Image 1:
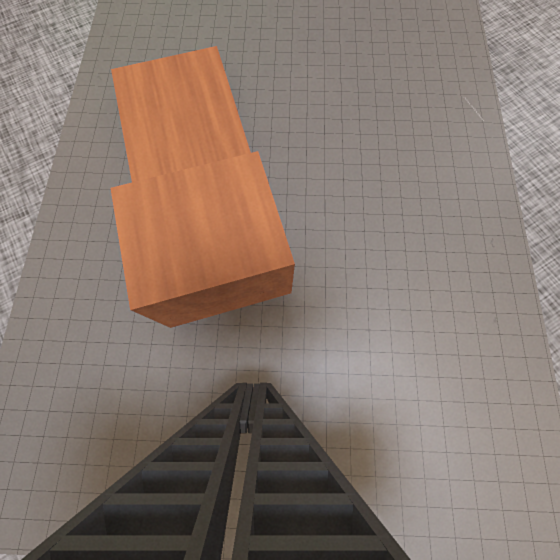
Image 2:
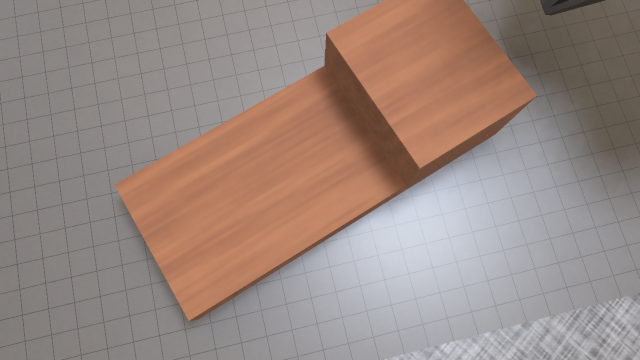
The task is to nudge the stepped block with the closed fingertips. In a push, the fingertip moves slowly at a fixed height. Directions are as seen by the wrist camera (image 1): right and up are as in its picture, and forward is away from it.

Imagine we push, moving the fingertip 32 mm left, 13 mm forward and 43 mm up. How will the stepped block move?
It slides, and turns clockwise by about 10° (seen from above).
